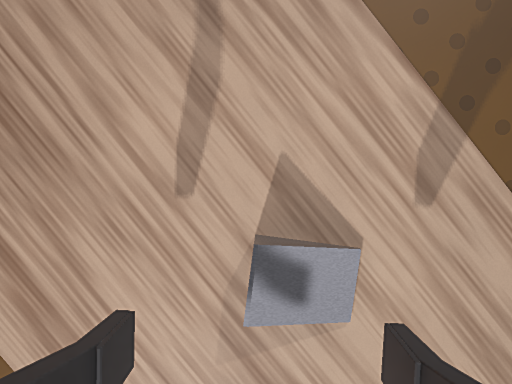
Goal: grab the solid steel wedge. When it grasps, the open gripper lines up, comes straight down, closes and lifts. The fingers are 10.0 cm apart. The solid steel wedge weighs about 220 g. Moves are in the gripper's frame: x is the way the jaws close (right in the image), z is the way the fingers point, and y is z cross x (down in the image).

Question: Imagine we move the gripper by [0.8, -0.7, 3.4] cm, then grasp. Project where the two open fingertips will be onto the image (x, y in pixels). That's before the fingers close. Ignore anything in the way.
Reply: [176, 293] and [376, 303]

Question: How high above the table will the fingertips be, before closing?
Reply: 0.5 cm

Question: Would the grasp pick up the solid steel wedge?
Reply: No.

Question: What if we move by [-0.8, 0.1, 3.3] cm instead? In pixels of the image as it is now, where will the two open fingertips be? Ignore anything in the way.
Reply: [142, 308] and [343, 317]

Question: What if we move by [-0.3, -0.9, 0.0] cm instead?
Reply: [129, 316] and [376, 328]

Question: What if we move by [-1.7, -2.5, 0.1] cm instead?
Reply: [95, 275] and [342, 287]
